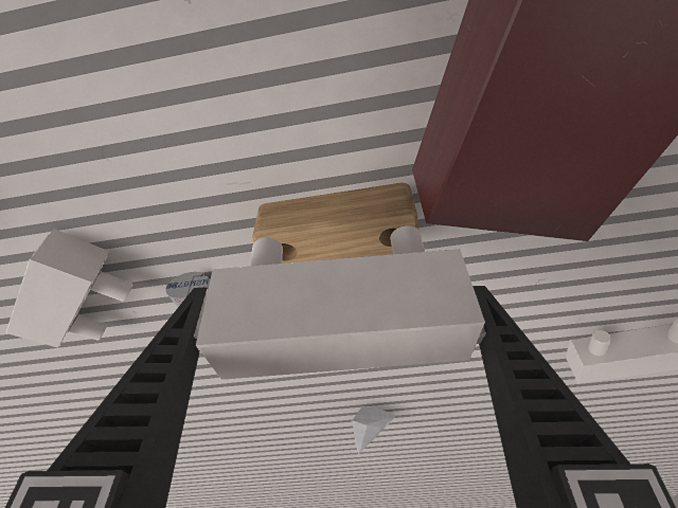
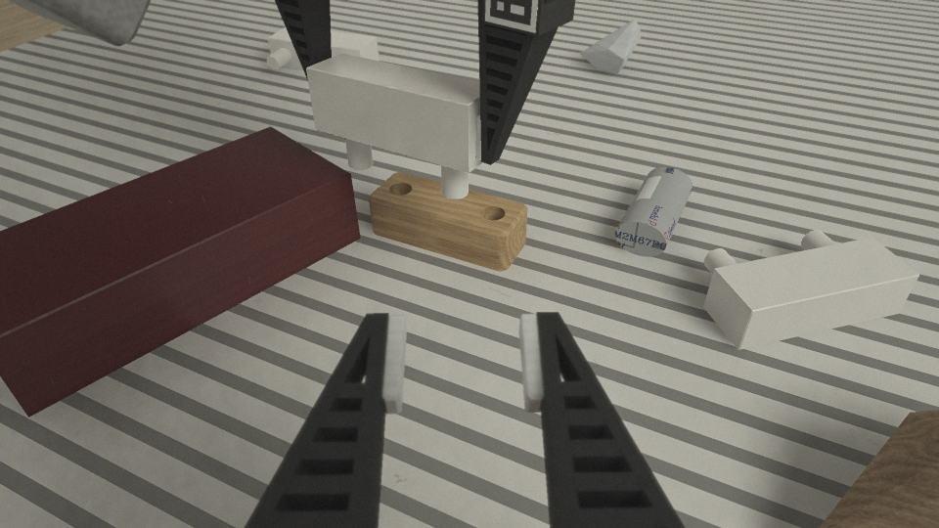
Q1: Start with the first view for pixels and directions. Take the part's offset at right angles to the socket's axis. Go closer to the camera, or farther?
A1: Farther.
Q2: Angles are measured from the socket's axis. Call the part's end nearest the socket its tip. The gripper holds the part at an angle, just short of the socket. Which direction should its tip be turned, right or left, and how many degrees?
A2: Right, 1.7 degrees
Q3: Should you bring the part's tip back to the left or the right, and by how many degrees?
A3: The right, 1.7°
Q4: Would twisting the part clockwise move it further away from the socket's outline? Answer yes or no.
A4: Yes
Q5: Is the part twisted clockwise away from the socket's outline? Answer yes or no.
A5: Yes
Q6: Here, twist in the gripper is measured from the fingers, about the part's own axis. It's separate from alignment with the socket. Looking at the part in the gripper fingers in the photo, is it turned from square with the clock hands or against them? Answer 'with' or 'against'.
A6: against
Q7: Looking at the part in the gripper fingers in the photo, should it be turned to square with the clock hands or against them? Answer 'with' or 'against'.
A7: with
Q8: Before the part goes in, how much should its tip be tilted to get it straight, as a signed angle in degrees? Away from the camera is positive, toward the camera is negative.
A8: +3.2°
